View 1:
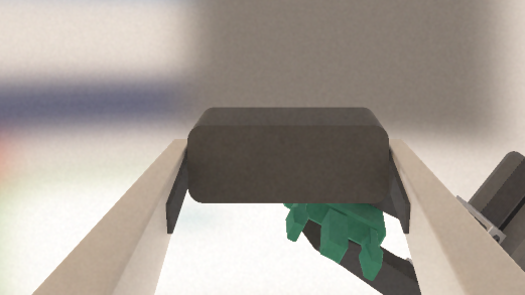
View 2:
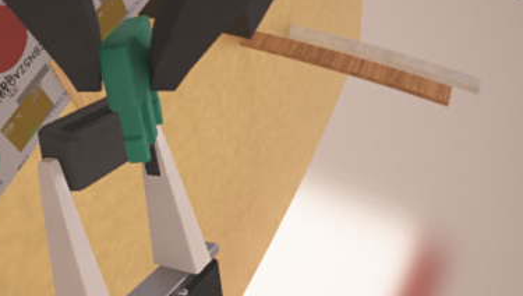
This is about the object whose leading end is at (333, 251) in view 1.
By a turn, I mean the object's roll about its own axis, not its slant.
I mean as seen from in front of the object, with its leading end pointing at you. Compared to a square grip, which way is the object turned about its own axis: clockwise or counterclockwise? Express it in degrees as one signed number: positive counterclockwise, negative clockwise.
13

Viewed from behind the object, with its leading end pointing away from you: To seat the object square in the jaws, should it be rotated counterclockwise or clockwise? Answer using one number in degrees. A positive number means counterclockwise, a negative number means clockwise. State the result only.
13
